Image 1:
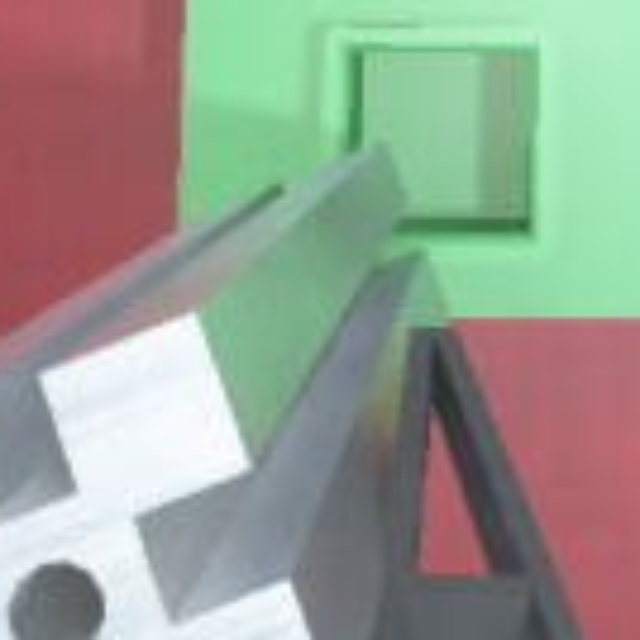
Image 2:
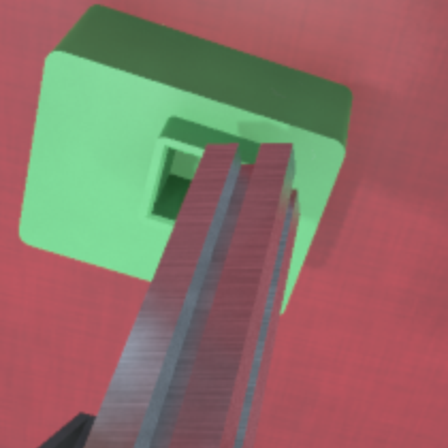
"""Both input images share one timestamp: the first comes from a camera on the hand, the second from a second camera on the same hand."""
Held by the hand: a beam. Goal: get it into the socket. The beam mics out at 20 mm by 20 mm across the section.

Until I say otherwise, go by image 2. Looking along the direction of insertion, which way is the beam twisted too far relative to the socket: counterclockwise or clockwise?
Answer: counterclockwise
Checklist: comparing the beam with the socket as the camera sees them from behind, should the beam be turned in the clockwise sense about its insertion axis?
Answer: Yes
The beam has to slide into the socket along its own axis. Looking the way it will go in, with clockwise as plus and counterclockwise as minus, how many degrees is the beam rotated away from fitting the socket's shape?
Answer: -21°
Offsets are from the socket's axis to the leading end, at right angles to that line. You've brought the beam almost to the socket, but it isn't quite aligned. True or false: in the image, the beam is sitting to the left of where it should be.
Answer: False
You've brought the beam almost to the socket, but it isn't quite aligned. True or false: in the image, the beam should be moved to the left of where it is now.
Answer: True
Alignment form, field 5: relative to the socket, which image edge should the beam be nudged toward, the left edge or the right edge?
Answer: Left edge
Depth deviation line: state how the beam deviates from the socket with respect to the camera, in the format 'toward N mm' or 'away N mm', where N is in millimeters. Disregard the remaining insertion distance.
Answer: toward 13 mm
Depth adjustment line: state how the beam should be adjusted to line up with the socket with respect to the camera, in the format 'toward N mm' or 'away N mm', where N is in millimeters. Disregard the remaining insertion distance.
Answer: away 13 mm
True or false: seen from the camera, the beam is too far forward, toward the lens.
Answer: True
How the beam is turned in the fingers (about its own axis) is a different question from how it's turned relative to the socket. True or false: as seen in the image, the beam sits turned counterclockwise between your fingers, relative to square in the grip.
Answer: True
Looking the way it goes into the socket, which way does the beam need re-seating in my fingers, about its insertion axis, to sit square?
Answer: Clockwise
